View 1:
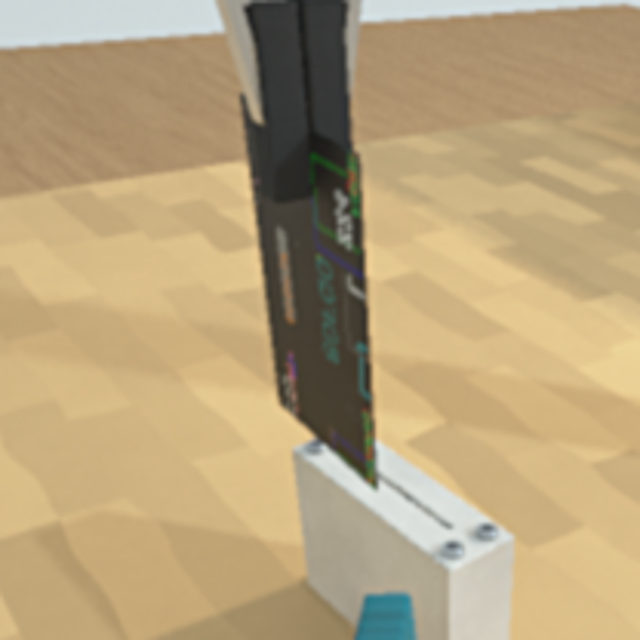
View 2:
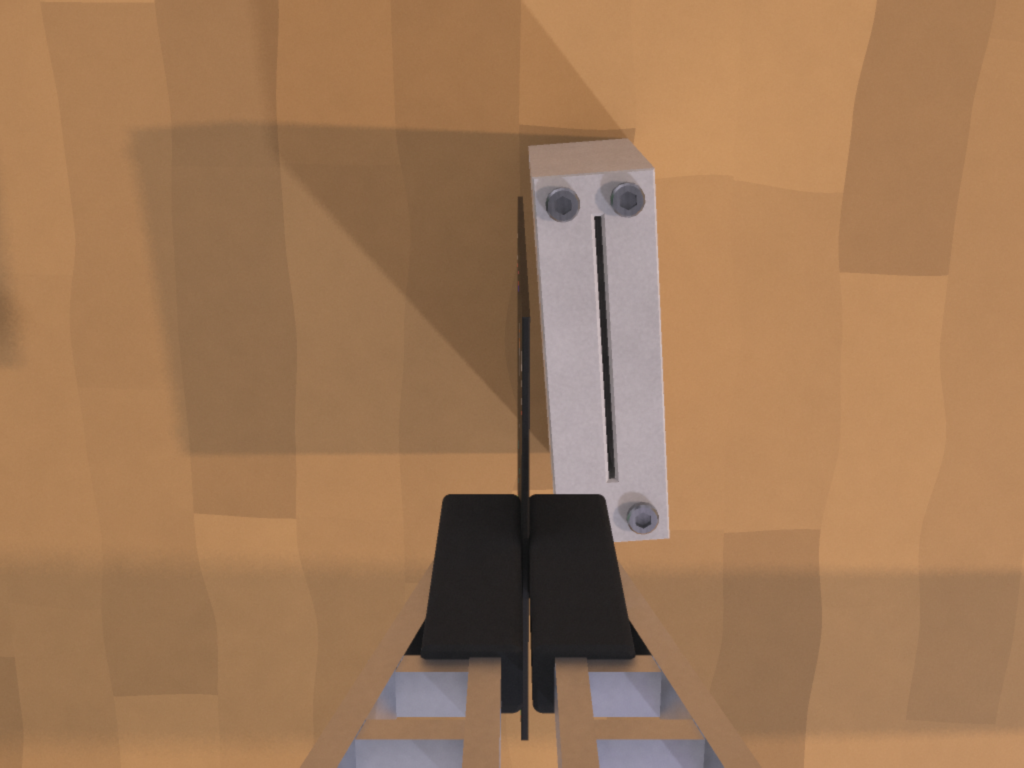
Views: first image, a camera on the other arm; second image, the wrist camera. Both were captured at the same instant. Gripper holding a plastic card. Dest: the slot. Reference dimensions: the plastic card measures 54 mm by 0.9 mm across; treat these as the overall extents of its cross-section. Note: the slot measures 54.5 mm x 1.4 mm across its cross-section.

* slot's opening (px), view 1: (392, 484)
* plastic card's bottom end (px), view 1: (325, 445)
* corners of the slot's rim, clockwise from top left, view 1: (339, 447), (343, 446), (450, 525), (446, 527)
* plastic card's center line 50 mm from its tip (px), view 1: (309, 274)
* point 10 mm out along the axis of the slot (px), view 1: (391, 456)
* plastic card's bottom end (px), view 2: (519, 342)
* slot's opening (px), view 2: (605, 352)
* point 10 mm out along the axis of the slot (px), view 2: (609, 366)
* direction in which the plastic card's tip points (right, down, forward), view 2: [0.00, -0.30, 0.95]
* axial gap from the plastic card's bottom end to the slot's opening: 16.6 mm
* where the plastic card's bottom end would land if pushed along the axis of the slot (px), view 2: (519, 320)
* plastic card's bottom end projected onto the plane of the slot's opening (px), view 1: (330, 493)
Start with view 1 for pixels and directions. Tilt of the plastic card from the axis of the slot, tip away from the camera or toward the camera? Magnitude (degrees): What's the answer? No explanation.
away, 0.4 degrees
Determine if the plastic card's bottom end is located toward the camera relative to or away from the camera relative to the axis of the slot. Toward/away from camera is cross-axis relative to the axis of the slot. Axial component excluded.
toward
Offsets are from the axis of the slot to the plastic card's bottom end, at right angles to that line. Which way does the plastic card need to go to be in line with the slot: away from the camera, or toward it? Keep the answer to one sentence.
It needs to go away from the camera.
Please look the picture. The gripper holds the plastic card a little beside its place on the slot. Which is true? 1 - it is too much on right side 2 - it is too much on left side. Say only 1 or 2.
2
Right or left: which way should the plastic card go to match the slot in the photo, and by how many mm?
Right, 18.1 mm
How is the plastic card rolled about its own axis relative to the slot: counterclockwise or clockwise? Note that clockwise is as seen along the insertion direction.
clockwise
